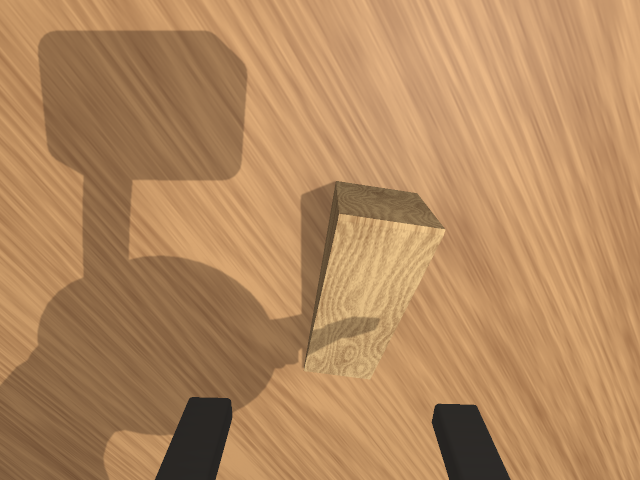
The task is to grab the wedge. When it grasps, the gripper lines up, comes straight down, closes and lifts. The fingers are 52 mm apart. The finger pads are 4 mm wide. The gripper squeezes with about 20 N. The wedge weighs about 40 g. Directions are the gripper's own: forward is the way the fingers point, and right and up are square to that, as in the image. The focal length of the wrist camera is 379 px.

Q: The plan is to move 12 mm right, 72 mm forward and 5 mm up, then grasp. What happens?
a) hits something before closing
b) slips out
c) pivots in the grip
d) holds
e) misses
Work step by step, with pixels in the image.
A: Open fingertips: (296, 264) and (418, 267)
Their height above the table: 2 mm
Way in: clear.
The fingers overlap it by 26 mm from their tips.
Width at the pads: 33 mm
Once gripped, the pads press on it about 5° from head-on.
Weight: about 40 g
Center of mass: (363, 277), 2 mm horizontally from the middle of where it's gripped
The pads can hold that.
Answer: d

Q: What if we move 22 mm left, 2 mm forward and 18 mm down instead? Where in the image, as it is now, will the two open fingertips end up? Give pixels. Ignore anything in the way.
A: (161, 445) and (344, 450)

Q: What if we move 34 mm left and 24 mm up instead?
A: (81, 327) and (302, 333)
